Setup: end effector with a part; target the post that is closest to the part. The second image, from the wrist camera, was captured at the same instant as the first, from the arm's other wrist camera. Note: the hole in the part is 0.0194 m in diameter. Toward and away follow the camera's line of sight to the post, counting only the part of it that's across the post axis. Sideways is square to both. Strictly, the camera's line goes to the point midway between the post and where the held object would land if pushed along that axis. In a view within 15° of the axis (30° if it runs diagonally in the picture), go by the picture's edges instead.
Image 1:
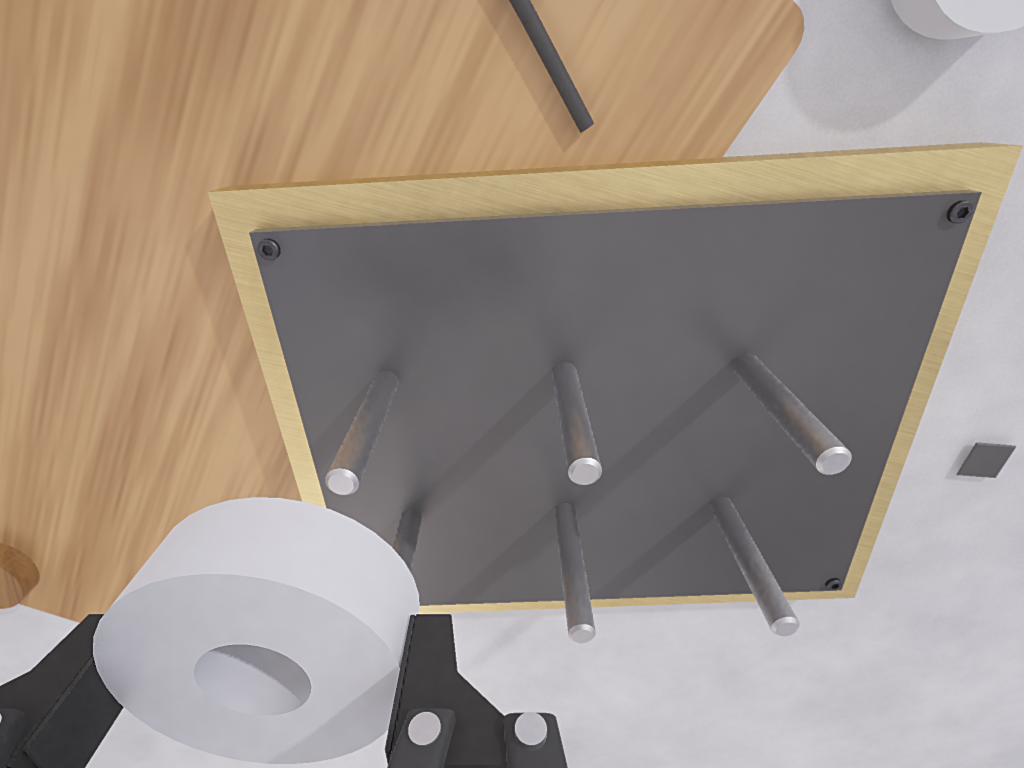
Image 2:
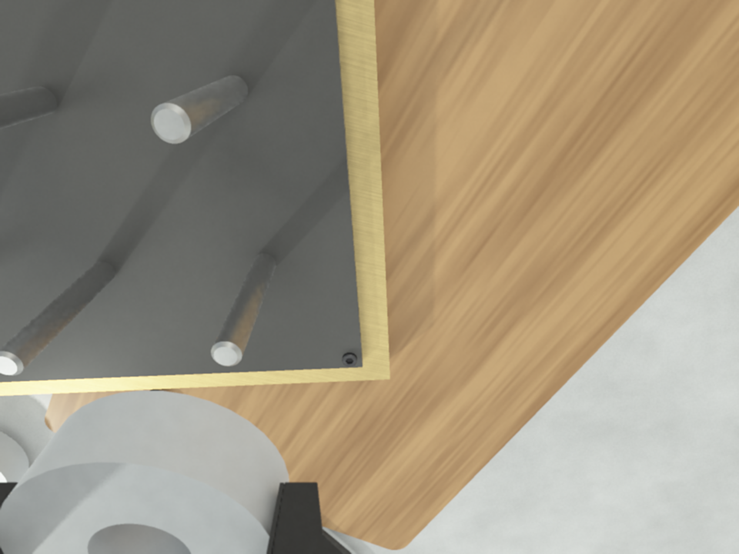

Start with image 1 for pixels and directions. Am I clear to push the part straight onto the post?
Yes. It's lined up and straight, so slide it straight on.
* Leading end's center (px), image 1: [291, 597]
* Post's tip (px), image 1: [340, 484]
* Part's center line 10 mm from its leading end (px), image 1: [270, 642]
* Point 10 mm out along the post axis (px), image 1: [329, 509]
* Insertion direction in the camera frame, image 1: [0.00, -0.47, 0.88]
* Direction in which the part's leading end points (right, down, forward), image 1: [0.00, -0.47, 0.88]
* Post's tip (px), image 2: [225, 356]
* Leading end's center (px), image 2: [173, 478]
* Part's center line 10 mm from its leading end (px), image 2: [156, 519]
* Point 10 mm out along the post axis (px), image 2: [215, 379]
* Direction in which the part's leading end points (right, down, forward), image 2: [0.00, -0.48, 0.88]
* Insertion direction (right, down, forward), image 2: [0.00, -0.47, 0.88]
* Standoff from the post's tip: 39 mm
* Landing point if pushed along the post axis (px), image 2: [221, 364]
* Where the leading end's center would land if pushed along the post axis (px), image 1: [345, 475]
